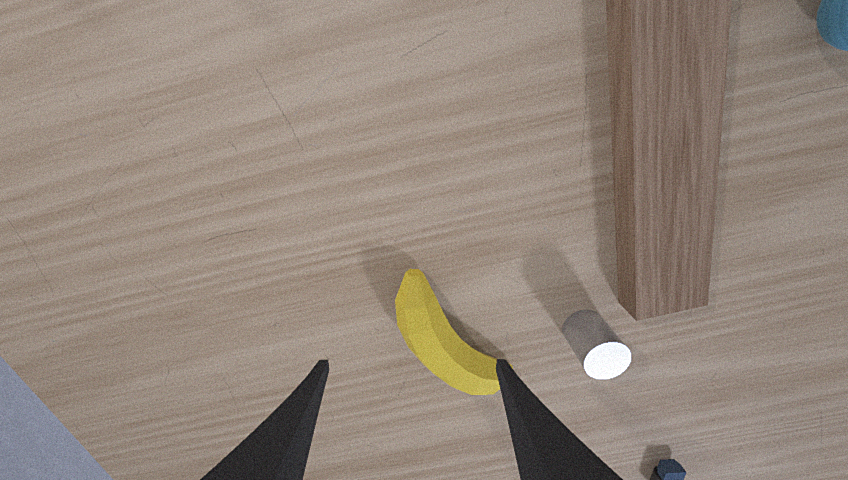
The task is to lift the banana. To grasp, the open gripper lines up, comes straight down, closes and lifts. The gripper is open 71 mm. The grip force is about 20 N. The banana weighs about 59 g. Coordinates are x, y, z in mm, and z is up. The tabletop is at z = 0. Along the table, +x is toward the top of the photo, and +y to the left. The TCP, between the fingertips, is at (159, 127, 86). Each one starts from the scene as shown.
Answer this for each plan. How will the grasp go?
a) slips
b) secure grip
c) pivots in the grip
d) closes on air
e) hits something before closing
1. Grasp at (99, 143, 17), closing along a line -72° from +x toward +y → e
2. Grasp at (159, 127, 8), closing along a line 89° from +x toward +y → a
